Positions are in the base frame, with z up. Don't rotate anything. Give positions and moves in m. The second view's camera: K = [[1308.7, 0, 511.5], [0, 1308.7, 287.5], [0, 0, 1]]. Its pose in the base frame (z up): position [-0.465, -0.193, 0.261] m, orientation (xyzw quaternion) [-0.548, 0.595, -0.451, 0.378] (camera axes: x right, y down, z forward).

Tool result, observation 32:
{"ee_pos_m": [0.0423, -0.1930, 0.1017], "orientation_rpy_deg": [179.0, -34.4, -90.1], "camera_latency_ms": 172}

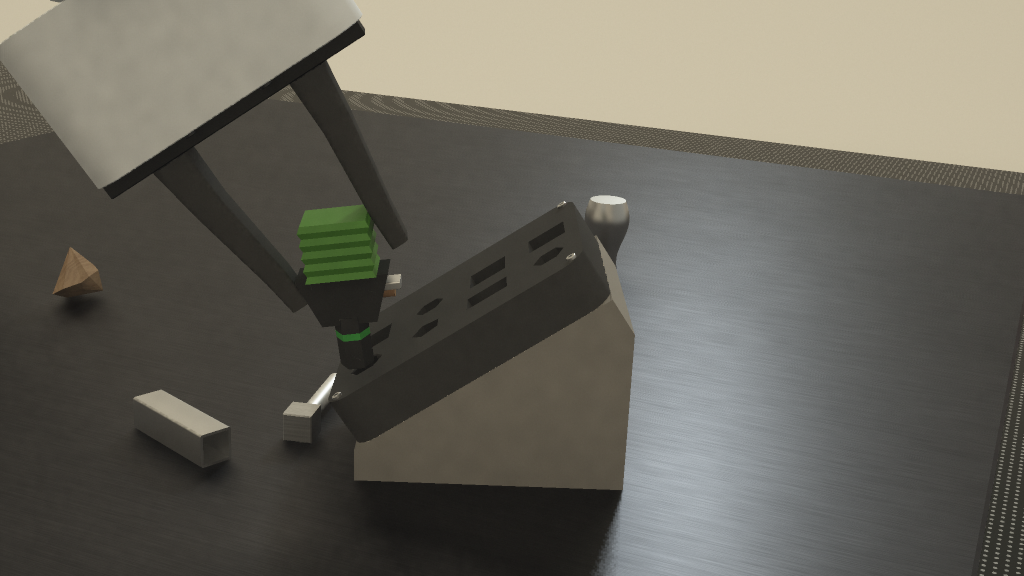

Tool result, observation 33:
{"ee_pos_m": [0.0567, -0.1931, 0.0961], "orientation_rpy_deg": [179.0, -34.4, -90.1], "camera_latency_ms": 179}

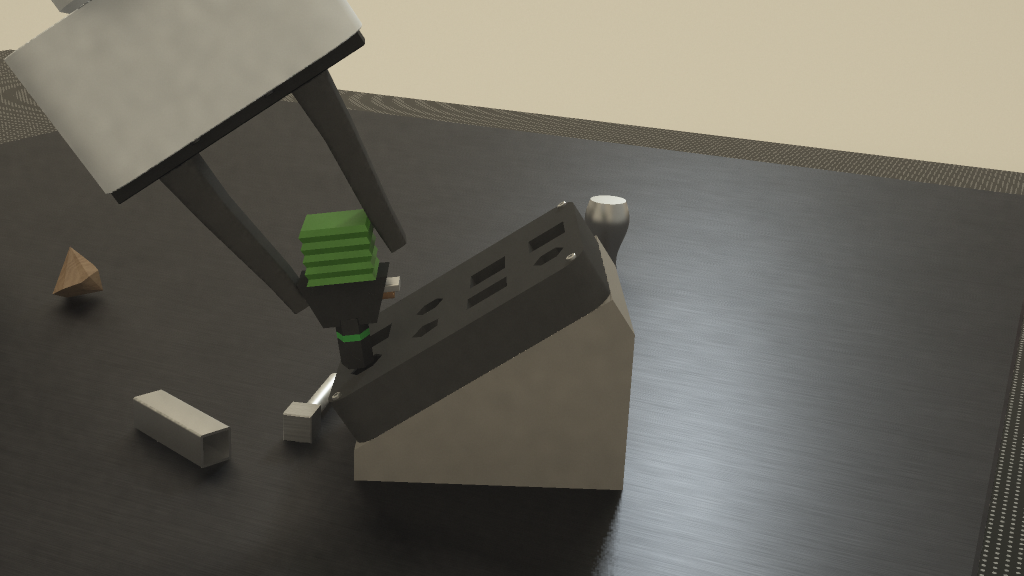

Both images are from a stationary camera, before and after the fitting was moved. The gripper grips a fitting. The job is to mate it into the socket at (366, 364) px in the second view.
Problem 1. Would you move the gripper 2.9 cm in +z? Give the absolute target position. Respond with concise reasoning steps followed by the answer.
Now at [0.0567, -0.1931, 0.0961]
Move by [0.0000, 0.0000, 0.0290]
x: 0.0567 + 0.0000 = 0.0567
y: -0.1931 + 0.0000 = -0.1931
z: 0.0961 + 0.0290 = 0.1251
=> [0.0567, -0.1931, 0.1251]
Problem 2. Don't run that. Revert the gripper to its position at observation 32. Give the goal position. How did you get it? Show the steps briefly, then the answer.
Now at [0.0567, -0.1931, 0.0961]
Move by [-0.0144, 0.0001, 0.0056]
x: 0.0567 - 0.0144 = 0.0423
y: -0.1931 + 0.0001 = -0.1930
z: 0.0961 + 0.0056 = 0.1017
=> [0.0423, -0.1930, 0.1017]
